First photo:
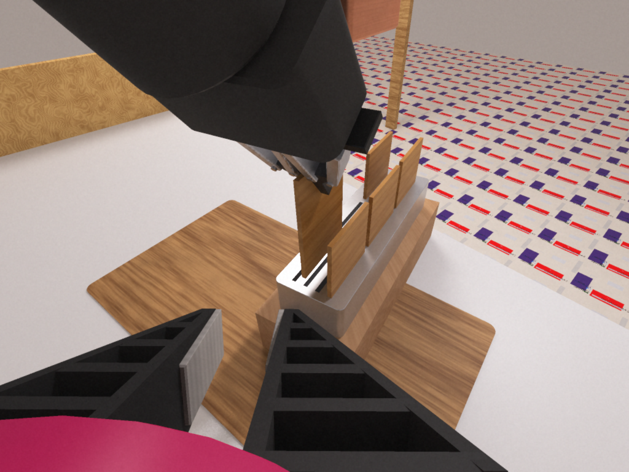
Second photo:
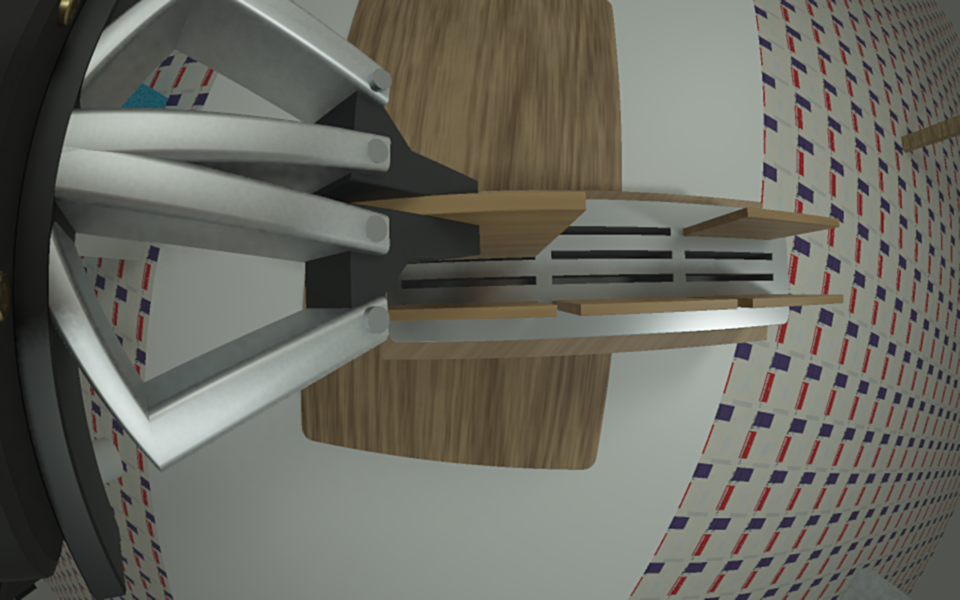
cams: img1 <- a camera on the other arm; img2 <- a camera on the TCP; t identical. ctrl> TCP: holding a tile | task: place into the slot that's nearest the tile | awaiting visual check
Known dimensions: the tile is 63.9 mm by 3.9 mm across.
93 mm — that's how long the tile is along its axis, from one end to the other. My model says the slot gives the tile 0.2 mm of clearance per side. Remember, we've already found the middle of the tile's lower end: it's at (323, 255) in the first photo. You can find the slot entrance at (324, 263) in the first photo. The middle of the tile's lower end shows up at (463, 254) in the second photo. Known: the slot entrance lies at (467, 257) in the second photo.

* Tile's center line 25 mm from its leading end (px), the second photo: (458, 247)
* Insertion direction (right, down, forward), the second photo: [0.03, -0.02, 1.00]
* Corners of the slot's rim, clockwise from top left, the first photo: (338, 241), (342, 243), (307, 287), (302, 285)
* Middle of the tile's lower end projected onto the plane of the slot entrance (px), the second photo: (464, 257)
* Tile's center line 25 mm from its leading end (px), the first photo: (322, 233)
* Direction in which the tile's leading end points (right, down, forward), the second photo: [0.03, -0.01, 1.00]
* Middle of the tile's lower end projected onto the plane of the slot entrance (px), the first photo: (323, 263)

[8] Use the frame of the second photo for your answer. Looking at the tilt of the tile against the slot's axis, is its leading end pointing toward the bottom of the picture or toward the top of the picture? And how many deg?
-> 0 degrees
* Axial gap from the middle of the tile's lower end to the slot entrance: 11.1 mm
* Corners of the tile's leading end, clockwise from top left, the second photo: (393, 254), (535, 248), (535, 256), (393, 262)

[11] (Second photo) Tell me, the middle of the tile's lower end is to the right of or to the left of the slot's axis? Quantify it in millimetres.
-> Left, 1.2 mm

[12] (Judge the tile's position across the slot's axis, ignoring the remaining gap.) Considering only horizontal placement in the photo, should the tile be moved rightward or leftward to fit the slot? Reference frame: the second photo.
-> It should be moved rightward.
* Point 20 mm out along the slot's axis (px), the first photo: (323, 246)
